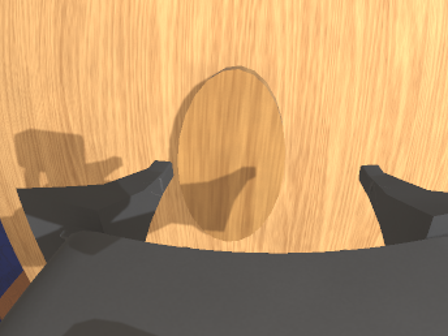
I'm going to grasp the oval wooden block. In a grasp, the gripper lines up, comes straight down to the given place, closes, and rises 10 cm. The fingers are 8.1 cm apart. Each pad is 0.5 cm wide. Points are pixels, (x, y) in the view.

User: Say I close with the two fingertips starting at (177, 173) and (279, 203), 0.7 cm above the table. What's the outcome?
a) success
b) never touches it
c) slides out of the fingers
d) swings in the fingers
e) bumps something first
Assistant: a
